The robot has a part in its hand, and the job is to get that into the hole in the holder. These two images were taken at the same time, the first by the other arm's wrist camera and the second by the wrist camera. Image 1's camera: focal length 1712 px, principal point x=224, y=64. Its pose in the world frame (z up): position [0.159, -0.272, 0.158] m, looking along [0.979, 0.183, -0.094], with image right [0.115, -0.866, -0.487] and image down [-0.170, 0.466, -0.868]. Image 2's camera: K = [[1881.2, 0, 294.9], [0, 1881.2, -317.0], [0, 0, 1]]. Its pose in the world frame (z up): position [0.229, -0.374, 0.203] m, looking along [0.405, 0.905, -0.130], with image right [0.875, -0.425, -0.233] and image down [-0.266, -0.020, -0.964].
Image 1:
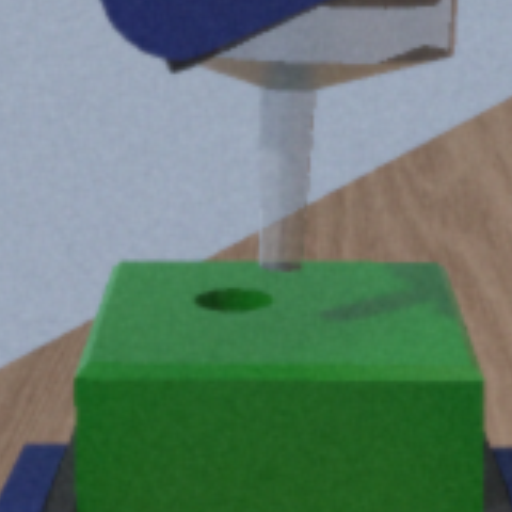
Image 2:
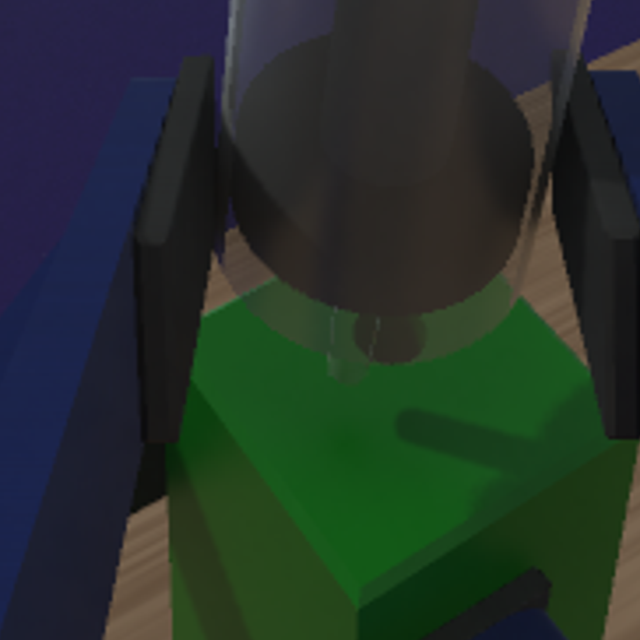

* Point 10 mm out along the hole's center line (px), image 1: x=233, y=170
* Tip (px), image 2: x=348, y=368
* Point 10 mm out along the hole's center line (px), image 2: x=395, y=249
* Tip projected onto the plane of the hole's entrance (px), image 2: x=346, y=405
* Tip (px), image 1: x=280, y=266

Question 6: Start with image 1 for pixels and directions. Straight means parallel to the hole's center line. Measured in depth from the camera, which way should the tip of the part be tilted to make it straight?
Away from the camera

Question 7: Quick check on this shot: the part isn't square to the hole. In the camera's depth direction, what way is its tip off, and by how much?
Toward the camera, 3°

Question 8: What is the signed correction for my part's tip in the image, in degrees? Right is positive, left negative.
2°

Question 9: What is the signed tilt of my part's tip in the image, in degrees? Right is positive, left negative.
-2°
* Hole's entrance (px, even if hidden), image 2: x=390, y=333
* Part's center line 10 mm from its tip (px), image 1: x=286, y=127

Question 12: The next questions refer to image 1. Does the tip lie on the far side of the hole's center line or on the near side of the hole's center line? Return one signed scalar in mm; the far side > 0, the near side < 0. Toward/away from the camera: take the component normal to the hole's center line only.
-6.9

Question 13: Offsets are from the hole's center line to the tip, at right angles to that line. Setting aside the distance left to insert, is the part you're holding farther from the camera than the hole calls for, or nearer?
Nearer
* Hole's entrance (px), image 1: x=233, y=299
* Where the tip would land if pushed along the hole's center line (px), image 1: x=280, y=328

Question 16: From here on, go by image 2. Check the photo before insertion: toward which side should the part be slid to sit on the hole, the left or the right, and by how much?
The right, 3.1 mm
